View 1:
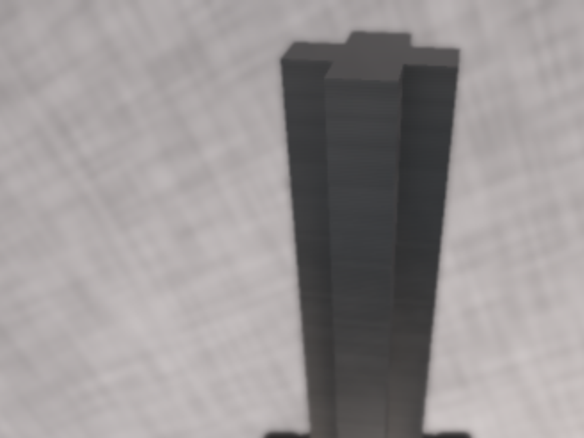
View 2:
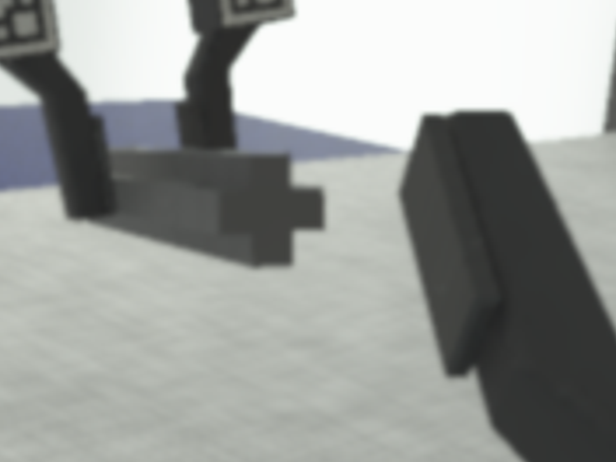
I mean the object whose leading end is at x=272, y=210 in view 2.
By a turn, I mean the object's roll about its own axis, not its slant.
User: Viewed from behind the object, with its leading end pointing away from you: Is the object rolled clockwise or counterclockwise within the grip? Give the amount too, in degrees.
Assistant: 7 degrees counterclockwise

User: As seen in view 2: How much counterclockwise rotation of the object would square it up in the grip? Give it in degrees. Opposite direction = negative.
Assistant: 7

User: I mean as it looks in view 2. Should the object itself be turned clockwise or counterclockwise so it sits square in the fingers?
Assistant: counterclockwise
